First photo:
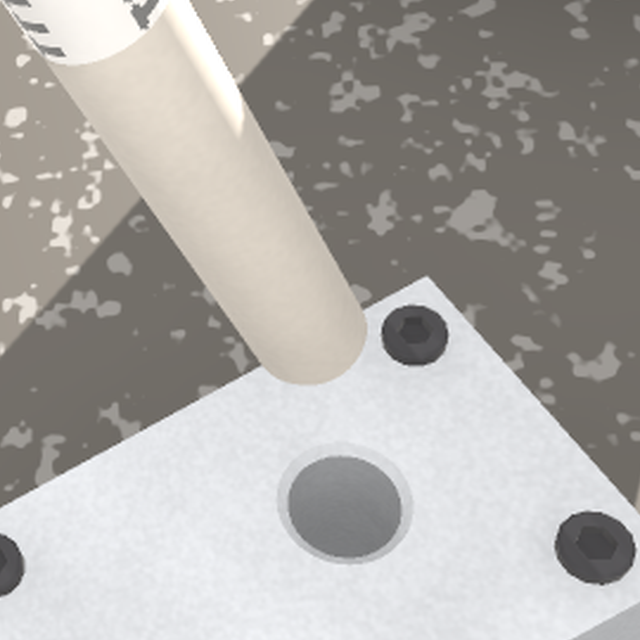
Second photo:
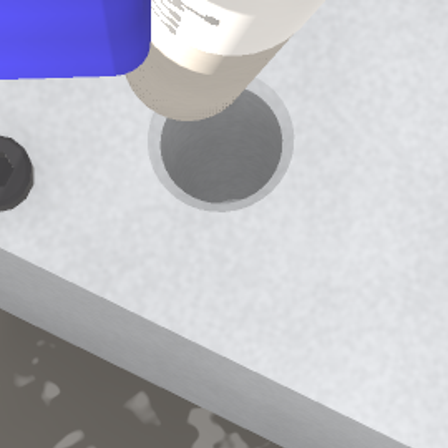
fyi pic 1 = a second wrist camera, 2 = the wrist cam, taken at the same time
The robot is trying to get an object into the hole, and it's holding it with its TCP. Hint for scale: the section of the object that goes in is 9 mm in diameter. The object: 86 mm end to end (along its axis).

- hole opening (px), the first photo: (343, 501)
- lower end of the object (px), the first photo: (313, 340)
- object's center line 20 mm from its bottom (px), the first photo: (228, 207)
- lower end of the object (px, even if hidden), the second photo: (186, 56)
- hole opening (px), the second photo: (220, 140)
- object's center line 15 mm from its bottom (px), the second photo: (198, 29)
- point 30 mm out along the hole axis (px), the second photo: (197, 10)
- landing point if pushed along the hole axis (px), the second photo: (210, 173)
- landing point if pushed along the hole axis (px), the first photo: (320, 479)
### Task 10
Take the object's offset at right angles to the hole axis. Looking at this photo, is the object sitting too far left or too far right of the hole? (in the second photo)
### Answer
It's sitting too far left.
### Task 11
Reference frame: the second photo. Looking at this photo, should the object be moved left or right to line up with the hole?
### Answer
It should be moved right.
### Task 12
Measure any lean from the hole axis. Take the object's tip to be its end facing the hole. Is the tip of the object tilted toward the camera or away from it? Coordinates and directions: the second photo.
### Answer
away
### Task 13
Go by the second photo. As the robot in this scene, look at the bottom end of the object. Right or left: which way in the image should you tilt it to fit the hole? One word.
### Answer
right
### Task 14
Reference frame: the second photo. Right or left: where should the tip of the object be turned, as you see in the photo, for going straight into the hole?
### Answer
right
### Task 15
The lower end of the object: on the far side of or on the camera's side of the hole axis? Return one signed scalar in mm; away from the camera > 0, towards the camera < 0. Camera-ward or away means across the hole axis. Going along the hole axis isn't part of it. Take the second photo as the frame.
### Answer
-2.7
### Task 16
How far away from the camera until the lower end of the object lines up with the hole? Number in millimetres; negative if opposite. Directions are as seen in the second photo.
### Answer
+2.7
